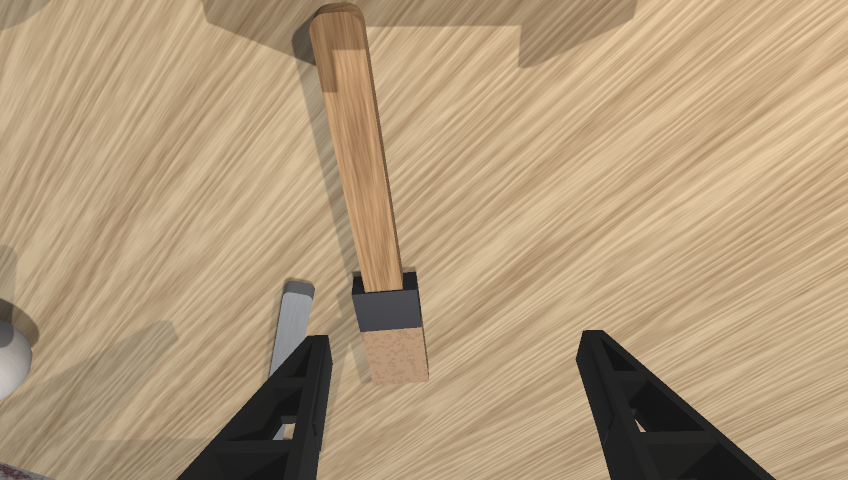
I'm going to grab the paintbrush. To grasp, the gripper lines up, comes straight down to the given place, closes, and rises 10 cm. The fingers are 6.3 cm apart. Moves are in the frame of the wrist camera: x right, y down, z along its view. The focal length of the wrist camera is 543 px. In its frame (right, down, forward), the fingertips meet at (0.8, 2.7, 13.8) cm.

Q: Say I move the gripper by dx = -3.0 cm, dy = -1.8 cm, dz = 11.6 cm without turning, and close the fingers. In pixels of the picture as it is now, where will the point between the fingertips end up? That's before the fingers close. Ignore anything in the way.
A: (376, 259)

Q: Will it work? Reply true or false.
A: true
